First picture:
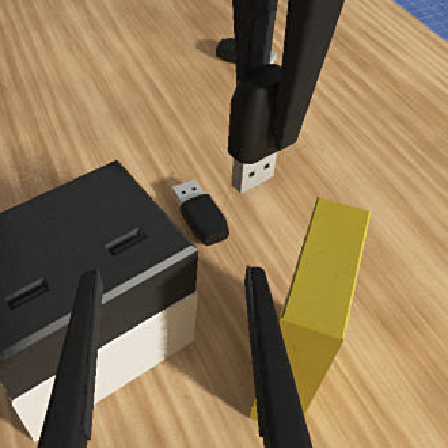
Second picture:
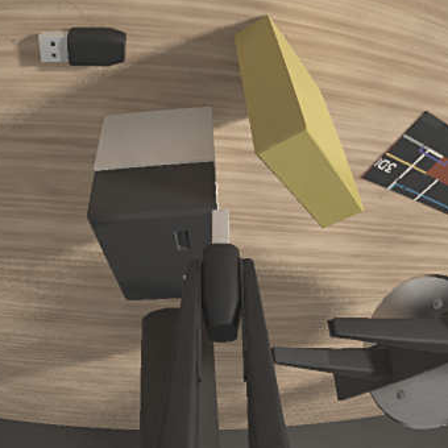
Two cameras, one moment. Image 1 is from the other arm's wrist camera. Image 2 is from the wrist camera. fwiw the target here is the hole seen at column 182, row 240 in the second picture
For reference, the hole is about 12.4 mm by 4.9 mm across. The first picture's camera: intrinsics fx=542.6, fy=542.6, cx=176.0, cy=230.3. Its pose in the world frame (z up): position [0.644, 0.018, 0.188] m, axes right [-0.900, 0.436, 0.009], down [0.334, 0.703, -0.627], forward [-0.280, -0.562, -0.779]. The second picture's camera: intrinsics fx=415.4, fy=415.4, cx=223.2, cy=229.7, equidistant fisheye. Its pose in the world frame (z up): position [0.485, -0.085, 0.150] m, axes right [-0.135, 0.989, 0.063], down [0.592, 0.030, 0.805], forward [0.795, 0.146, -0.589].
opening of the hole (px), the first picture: (126, 241)
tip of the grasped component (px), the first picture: (252, 181)
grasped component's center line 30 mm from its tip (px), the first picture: (262, 89)
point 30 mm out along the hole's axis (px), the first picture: (119, 169)
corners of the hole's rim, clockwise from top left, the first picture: (104, 245), (139, 227), (148, 237), (112, 256)
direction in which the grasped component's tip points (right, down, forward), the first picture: [0.02, 0.66, 0.75]
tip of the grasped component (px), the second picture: (221, 222)
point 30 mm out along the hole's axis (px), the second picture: (183, 313)
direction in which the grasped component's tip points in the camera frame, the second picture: [-0.01, -0.81, 0.59]
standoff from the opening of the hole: 18.2 mm
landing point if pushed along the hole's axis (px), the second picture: (217, 176)
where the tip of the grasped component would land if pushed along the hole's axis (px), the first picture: (245, 222)
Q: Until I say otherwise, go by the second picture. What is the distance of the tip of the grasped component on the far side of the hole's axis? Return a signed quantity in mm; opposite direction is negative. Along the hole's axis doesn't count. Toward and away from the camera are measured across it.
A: -34.6
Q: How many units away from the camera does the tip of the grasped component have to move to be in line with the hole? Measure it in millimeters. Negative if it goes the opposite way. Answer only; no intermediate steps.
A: 34.6
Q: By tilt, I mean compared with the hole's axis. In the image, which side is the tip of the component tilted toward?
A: Right
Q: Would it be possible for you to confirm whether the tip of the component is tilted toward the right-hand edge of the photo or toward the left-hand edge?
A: It is tilted toward the right-hand edge.
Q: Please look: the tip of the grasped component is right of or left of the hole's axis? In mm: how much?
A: right, 12.7 mm
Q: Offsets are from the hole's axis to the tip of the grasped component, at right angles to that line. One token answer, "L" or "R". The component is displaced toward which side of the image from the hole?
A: R
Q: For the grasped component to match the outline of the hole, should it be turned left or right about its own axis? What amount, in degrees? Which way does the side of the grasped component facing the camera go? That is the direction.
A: 0°
